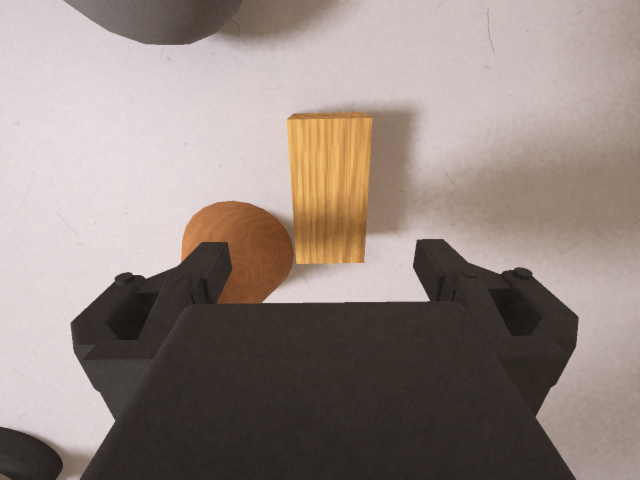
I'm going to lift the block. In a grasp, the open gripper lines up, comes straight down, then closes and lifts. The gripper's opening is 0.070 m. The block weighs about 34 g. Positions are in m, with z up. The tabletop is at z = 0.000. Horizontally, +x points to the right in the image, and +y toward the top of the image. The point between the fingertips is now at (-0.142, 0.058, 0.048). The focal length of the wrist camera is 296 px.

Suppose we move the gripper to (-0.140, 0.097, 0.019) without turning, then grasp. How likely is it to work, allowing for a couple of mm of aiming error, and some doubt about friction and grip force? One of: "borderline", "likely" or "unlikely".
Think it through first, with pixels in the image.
Open fingertips: (242, 136) and (414, 133)
Their height above the table: 0.019 m
Way in: clear.
The fingers overlap it by 0.010 m from their tips.
Width at the pads: 0.031 m
Once gripped, the pads press on it head-on.
Weight: about 34 g
Center of mass: (329, 189), 0.024 m horizontally from the middle of where it's gripped
The pads can hold that.
Answer: likely

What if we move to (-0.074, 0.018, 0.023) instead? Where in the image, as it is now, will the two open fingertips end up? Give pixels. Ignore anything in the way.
(386, 298) and (522, 296)

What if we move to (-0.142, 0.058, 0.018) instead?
(247, 223) and (396, 221)
